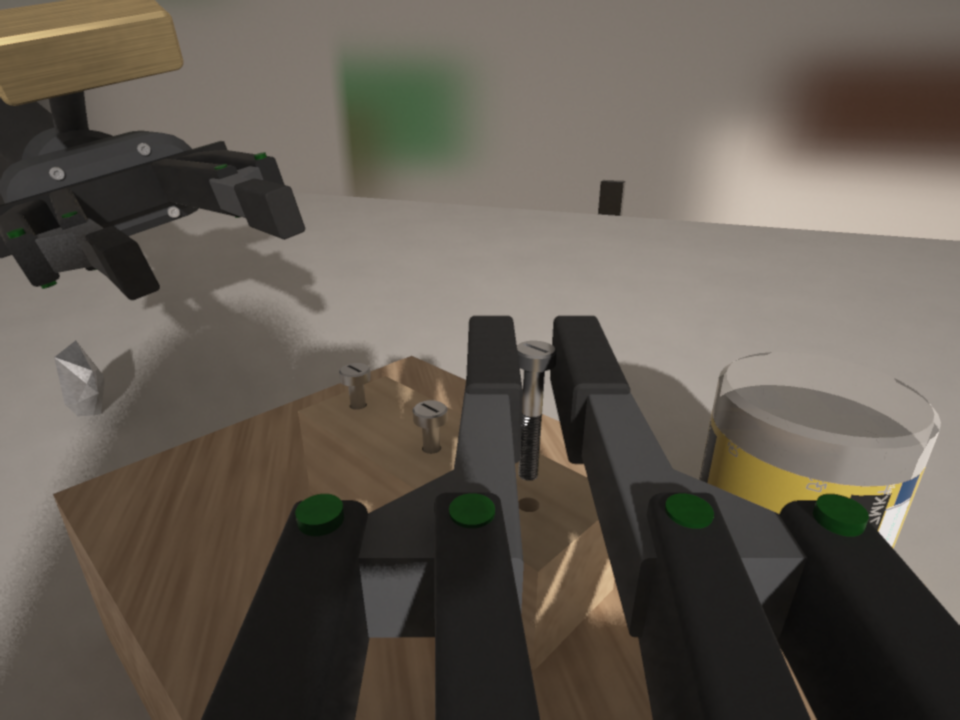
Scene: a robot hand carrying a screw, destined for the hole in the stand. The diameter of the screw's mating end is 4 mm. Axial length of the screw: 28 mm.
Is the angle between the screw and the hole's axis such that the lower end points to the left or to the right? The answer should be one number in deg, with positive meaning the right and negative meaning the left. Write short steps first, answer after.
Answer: Lower end at [528, 475]
20 mm back along its center line: [533, 385]
If it were straight, that would be at [531, 385]
The difference has a component of 1.5 px to the right
At about 5.47 px/mm, that's 1.5 / 5.47 = 0.3 mm
Its top leans asin(0.3 / 20) = 1° that way, so its lower end points to the left
Answer: -1

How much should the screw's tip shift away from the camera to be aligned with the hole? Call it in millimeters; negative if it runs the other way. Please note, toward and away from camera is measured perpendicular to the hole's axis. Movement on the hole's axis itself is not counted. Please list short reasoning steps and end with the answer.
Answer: Lower end at [528, 475], hole at [528, 504]
Gap along the axis ≈ 3.6 mm
Pushed straight in, it lands at [527, 490]
Its miss has a component of 14.4 px further from the camera
Scale that way ≈ 3.22 px/mm
Offset = 14.4 / 3.22 = 4.5 mm
Answer: -4.5

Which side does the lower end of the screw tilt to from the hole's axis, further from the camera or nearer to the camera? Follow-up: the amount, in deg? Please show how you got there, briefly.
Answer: Lower end at [528, 475]
20 mm back along its center line: [533, 385]
If it were straight, that would be at [531, 385]
The difference has a component of 0.1 px further from the camera
At about 2.5 px/mm, that's 0.1 / 2.5 = 0.0 mm
Its top leans asin(0.0 / 20) = 0° that way
Answer: 0°

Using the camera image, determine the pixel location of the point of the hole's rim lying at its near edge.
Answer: [528, 512]

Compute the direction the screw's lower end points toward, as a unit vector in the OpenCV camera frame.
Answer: [-0.01, 0.91, 0.42]
